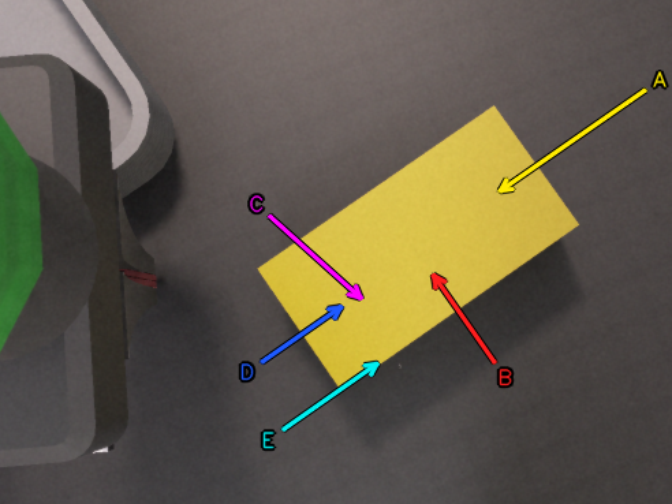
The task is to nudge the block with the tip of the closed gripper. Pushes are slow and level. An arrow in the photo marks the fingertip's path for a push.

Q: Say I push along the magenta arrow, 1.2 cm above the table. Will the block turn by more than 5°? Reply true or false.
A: true
